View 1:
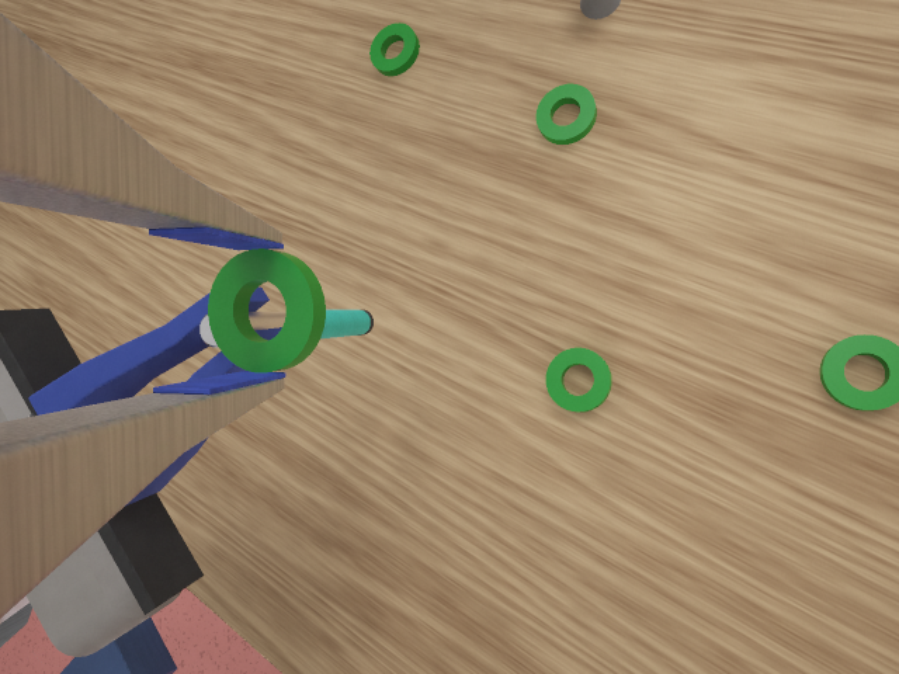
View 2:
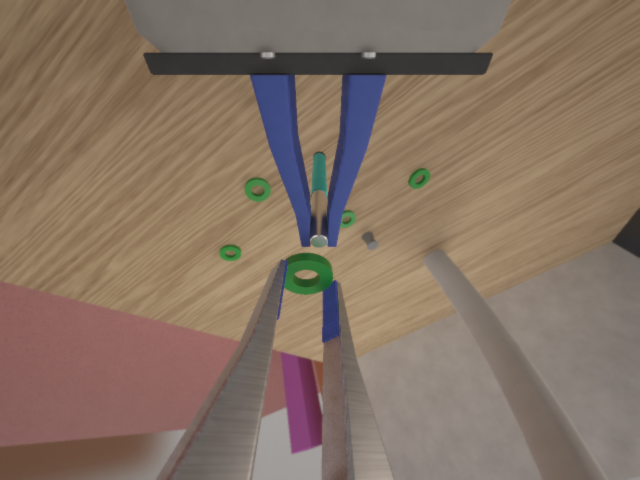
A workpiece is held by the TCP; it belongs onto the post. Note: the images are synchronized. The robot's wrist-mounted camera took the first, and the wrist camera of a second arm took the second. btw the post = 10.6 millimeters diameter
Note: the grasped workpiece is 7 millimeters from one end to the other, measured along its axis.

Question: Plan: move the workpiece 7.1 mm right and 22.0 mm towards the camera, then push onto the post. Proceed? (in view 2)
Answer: No. Tilt the workpiece's rear end 2° left and 3° away from the camera, pivoting on its leading end. Then make that move, and slide it straight on.
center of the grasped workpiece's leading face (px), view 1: (273, 311)
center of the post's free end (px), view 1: (213, 329)
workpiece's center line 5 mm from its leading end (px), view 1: (262, 311)
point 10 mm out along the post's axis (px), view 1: (190, 330)
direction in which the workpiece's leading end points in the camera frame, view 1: [0.31, -0.04, 0.95]
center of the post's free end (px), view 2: (318, 242)
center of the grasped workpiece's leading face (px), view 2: (306, 270)
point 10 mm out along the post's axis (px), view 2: (318, 255)
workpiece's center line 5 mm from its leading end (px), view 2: (306, 276)
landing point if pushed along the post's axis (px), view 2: (306, 265)
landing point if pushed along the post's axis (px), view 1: (281, 311)
